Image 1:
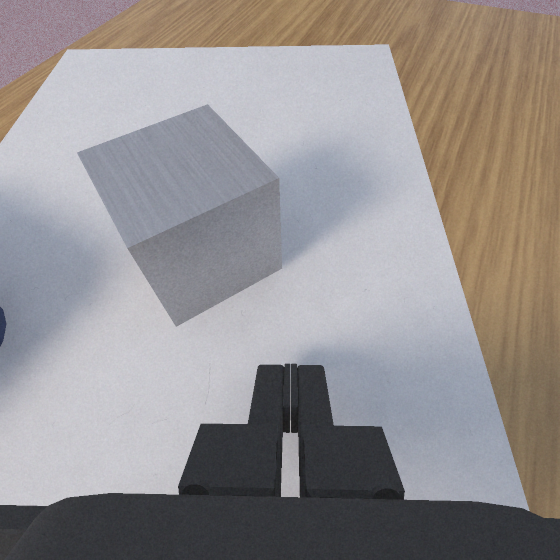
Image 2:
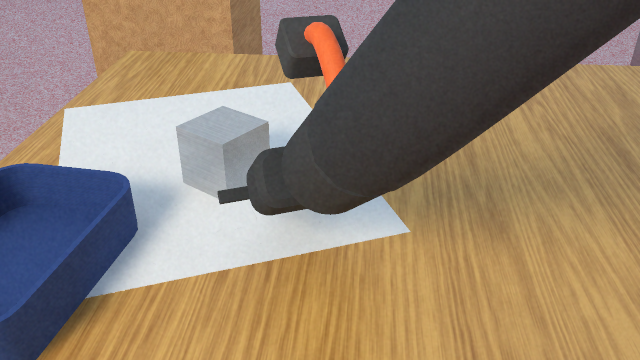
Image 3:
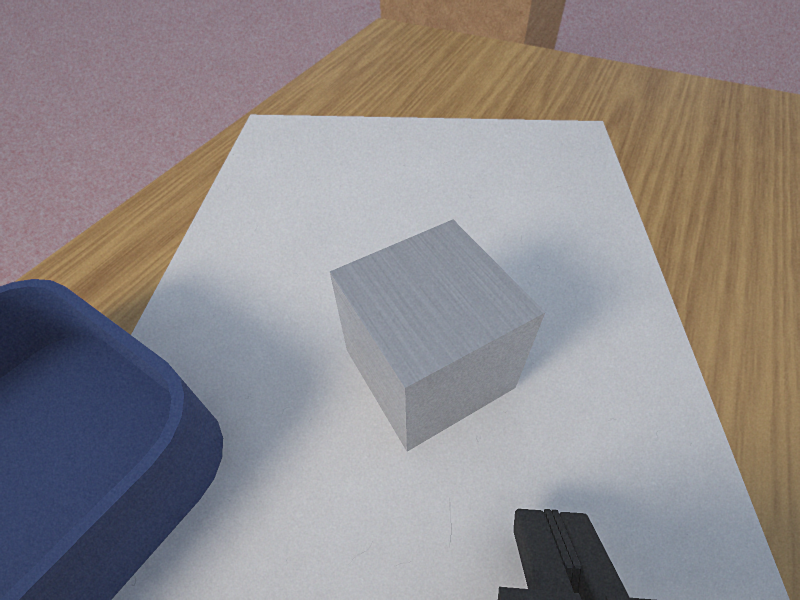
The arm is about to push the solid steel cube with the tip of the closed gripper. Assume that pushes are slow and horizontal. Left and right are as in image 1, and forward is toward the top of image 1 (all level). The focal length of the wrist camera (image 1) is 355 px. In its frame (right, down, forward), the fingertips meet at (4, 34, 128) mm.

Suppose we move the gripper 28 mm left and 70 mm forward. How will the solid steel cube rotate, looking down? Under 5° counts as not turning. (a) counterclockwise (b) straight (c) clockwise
a
